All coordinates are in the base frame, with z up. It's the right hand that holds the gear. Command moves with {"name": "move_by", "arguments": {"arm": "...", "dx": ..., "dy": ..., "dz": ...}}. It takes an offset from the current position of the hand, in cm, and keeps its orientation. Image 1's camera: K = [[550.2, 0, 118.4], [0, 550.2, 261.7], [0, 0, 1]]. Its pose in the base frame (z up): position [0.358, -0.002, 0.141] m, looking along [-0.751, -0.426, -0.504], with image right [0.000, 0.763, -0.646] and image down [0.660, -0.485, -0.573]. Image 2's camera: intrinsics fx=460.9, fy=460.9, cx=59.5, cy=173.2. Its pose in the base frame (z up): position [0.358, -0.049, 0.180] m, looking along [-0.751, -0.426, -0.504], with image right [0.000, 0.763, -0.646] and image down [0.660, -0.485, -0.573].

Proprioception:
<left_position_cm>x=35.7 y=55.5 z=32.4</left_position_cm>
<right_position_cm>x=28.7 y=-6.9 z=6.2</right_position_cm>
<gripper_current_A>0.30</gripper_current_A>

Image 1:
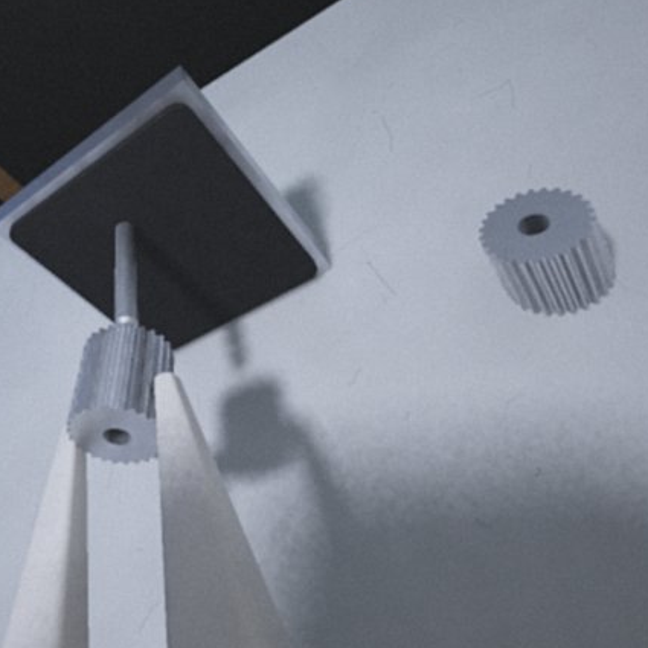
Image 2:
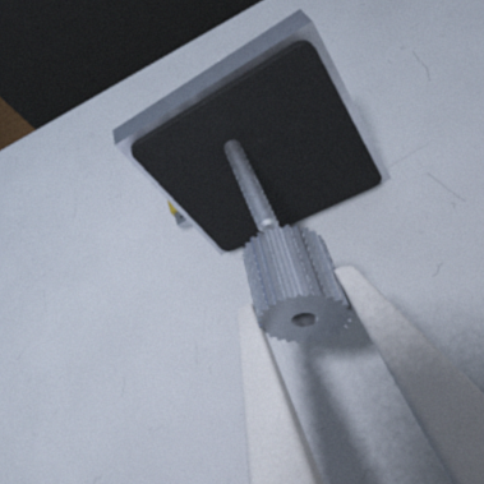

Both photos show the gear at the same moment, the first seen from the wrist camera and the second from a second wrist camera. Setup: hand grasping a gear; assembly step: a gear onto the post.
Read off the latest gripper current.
0.30 A
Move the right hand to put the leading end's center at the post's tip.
{"name": "move_by", "arguments": {"arm": "right", "dx": -0.9, "dy": -0.1, "dz": 0.0}}
